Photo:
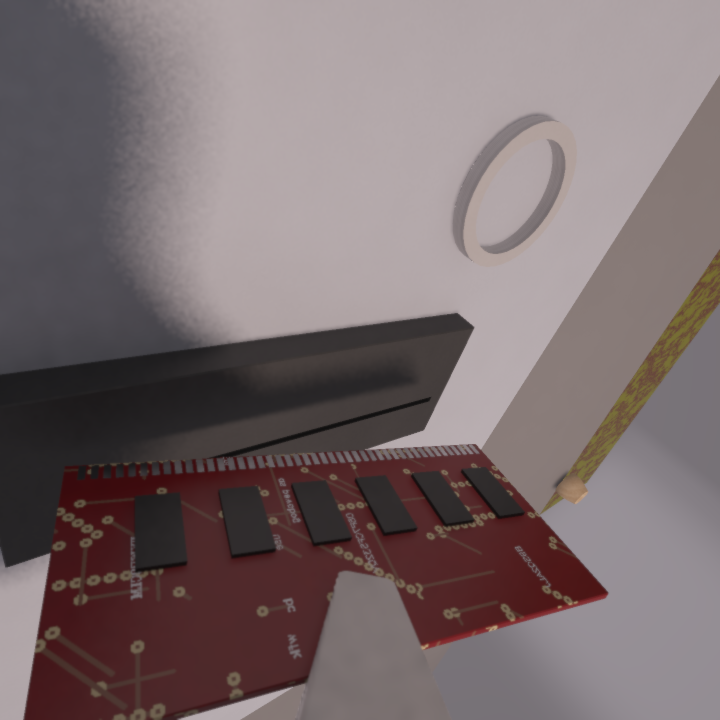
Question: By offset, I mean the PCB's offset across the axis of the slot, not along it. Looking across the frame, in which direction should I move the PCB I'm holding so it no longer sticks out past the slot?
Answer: To the right.
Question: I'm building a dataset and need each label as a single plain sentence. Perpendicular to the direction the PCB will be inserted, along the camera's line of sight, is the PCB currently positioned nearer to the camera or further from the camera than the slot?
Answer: It is positioned nearer to the camera.
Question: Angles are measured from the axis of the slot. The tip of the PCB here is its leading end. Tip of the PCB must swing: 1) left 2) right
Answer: 1
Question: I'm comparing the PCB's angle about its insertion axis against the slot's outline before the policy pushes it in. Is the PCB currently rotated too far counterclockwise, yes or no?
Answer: No.
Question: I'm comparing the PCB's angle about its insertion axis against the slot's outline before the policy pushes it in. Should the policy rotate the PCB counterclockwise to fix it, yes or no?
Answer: Yes.
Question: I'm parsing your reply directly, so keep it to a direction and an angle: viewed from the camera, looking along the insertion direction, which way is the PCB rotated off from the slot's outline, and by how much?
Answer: clockwise 3°
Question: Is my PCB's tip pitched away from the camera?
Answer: Yes.
